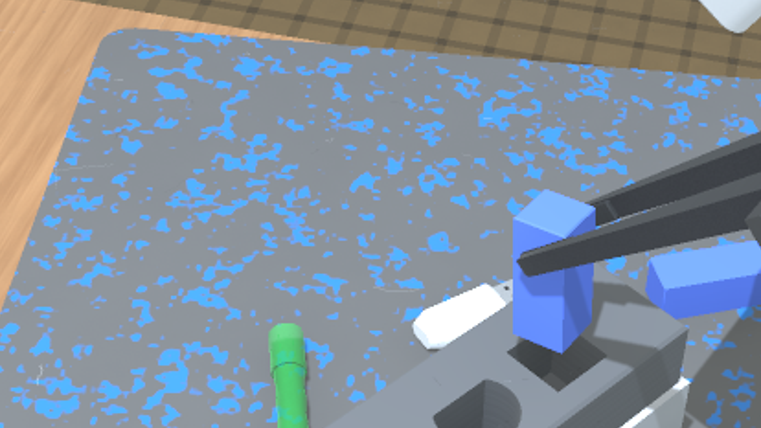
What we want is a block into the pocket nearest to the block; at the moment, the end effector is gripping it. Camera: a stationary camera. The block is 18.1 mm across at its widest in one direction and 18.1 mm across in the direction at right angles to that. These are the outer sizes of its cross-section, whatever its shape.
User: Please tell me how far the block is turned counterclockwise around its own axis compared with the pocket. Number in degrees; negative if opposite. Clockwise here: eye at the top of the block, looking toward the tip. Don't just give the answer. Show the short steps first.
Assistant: Across its tip, its midline runs from [529, 320] to [575, 338]
Matched to the pocket, that would run from [533, 317] to [571, 341]
So it's rolled about 12° counterclockwise
Answer: 12
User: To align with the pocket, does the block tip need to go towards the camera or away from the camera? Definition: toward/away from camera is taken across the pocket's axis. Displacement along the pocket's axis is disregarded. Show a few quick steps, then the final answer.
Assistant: Tip at [552, 329], pocket at [557, 354]
Gap along the axis ≈ 9.3 mm
Pushed straight in, it lands at [550, 349]
Its miss has a component of 4.1 px away from the camera
Scale that way ≈ 2.27 px/mm
Offset = 4.1 / 2.27 = 1.8 mm
Answer: towards
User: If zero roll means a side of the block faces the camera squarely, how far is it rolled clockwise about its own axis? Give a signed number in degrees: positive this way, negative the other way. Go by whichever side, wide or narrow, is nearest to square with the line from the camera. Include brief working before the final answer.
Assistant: Across its tip, its midline runs from [529, 320] to [575, 338]
Square to the camera, that would run from [525, 328] to [579, 329]
So it's rolled about 31° clockwise
Answer: 31
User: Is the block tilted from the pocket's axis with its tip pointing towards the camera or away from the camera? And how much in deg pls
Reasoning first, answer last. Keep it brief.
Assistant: Tip at [552, 329]
30 mm back along its center line: [553, 254]
If it were straight, that would be at [558, 261]
The difference has a component of 7.0 px away from the camera
At about 2.26 px/mm, that's 7.0 / 2.26 = 3.1 mm
Its top leans asin(3.1 / 30) = 6° that way, so its tip points towards the camera
Answer: 6° towards
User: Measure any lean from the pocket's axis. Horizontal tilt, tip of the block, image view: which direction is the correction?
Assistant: Left
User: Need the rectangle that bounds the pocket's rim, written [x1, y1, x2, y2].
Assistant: [506, 317, 607, 392]
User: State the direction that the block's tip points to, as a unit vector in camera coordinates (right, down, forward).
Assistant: [-0.04, 0.77, 0.64]
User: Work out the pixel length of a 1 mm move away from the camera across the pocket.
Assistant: 2.3
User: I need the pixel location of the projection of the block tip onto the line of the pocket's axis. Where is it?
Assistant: [559, 334]
